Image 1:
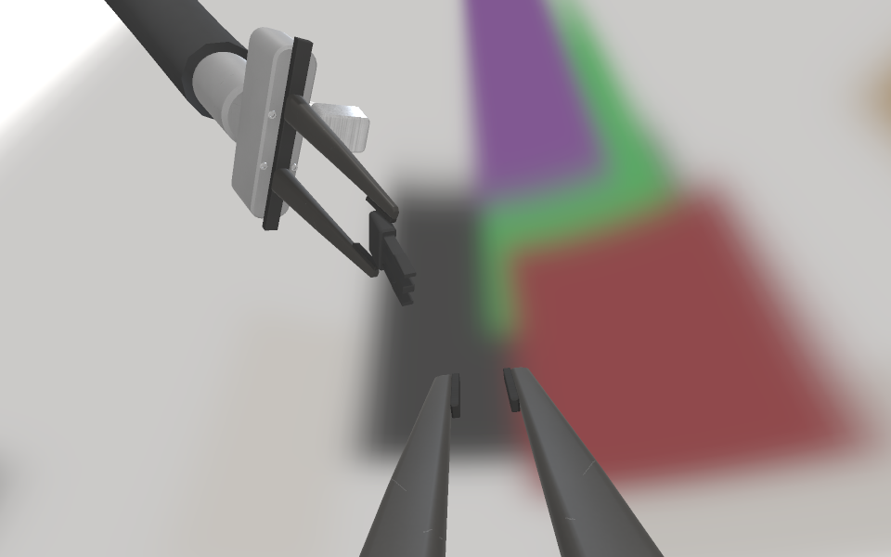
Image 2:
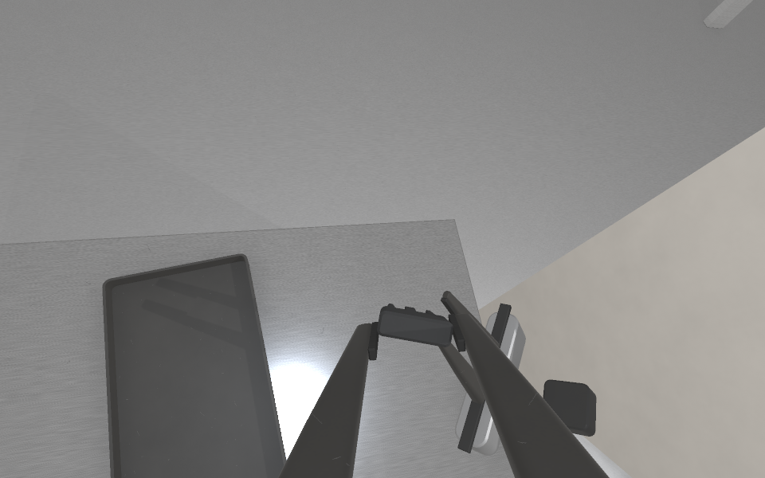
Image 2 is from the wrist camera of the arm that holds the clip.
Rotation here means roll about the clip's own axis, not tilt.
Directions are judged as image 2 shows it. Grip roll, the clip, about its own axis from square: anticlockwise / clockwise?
Clockwise

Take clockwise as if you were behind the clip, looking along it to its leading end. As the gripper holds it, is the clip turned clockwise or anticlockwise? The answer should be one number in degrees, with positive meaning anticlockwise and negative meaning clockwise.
-16

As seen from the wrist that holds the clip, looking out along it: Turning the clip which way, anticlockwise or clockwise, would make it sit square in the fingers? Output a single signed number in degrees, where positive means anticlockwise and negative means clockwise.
+16
